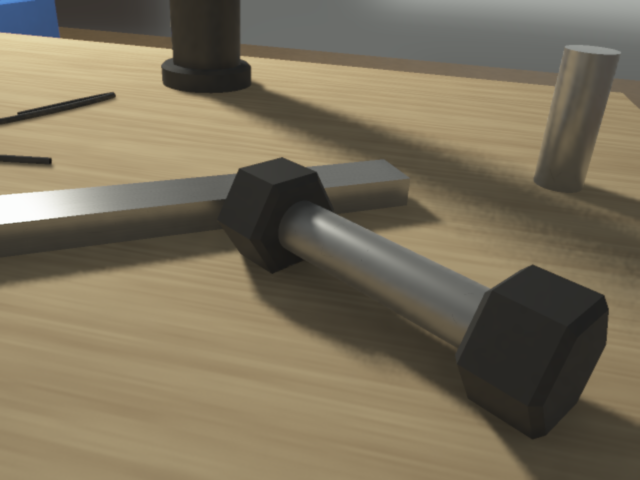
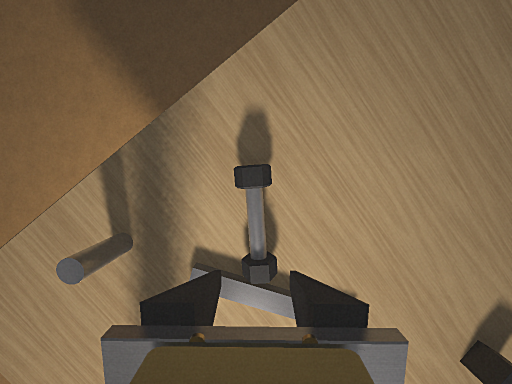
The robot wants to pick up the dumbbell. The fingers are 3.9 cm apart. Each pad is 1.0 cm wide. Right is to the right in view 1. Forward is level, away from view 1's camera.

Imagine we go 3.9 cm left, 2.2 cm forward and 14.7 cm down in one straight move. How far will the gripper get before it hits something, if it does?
All the way
